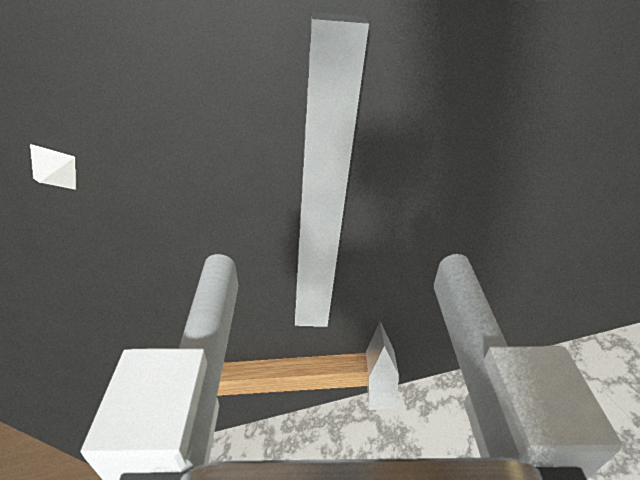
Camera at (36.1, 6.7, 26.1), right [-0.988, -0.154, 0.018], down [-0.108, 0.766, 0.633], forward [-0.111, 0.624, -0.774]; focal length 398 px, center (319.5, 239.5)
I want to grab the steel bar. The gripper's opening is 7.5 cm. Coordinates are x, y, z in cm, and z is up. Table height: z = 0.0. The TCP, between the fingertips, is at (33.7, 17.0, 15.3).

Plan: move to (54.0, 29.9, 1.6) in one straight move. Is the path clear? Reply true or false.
true

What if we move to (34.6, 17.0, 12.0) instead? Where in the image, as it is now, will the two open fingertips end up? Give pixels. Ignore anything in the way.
(227, 217) and (398, 218)

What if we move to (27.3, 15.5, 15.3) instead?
(411, 260) and (609, 260)

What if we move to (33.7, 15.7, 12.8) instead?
(246, 207) and (430, 207)

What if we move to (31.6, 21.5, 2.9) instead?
(290, 198) and (398, 198)

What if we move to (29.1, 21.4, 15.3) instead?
(335, 351) and (497, 350)

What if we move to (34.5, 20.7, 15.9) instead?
(212, 344) and (390, 343)

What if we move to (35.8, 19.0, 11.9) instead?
(201, 248) and (361, 248)

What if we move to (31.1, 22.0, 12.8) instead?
(292, 313) and (438, 312)
